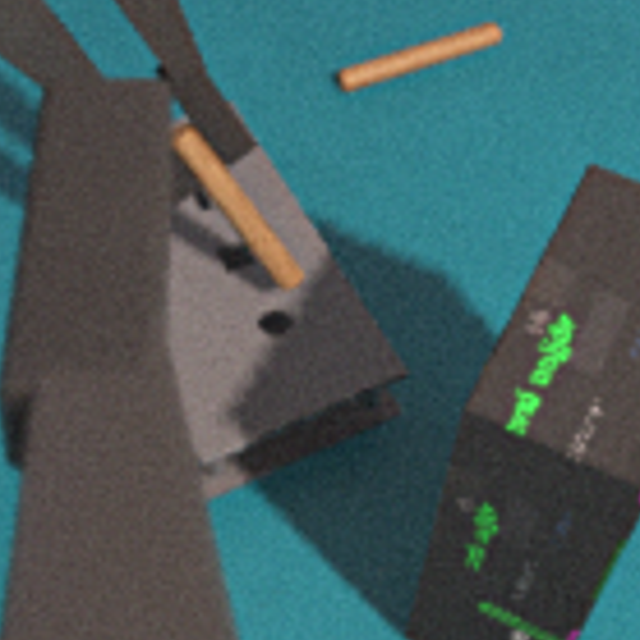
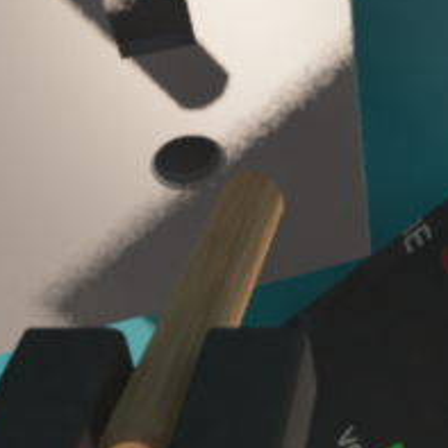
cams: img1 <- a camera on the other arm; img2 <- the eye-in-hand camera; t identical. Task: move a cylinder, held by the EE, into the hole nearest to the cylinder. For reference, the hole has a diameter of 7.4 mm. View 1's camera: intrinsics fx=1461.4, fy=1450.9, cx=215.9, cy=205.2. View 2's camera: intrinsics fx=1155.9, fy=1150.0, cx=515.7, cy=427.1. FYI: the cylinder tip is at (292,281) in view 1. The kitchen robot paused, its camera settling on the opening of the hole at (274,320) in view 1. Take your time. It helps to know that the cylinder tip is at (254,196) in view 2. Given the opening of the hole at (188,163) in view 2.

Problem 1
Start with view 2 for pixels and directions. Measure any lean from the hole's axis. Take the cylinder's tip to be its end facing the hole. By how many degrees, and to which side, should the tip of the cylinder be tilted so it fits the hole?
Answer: 19° to the left

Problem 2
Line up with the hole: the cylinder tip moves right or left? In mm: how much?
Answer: left, 5 mm

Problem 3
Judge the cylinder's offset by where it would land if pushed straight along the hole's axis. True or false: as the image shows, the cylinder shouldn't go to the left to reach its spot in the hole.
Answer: False

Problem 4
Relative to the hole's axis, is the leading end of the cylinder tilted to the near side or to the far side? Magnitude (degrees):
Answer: far side, 27°

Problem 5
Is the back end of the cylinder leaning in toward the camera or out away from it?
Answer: toward

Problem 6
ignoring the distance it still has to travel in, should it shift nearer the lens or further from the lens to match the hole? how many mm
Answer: further from the lens, 2 mm

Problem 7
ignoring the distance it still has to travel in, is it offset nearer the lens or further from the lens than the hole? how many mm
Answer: nearer the lens, 2 mm

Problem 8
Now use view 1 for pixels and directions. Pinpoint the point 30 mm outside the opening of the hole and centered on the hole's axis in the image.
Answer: (277,242)

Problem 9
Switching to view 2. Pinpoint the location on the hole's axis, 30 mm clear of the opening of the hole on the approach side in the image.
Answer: (261,375)

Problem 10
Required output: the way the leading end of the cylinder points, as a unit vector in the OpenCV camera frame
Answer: [0.00, -0.59, 0.81]

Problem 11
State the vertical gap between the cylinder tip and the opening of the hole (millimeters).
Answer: 9 mm

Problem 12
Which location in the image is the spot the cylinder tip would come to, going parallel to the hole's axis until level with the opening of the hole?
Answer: (232,137)

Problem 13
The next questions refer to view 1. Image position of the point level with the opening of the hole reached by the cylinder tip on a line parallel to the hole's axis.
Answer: (291,304)

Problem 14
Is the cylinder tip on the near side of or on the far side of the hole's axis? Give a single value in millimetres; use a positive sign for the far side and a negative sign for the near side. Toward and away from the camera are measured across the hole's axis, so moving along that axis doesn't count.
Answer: 5

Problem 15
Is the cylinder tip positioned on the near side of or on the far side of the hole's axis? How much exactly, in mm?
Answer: far side, 5 mm
